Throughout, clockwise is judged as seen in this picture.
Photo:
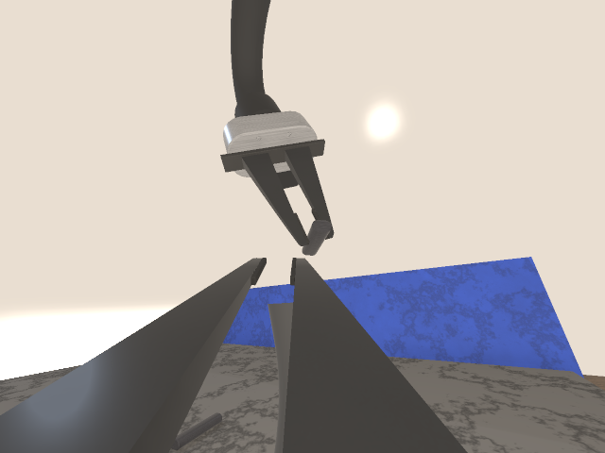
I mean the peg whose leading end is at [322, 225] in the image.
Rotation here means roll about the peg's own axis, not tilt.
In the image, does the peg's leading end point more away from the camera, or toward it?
Toward
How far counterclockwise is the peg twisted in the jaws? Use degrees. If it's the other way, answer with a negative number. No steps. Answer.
-19
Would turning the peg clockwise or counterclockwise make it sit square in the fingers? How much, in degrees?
19° counterclockwise
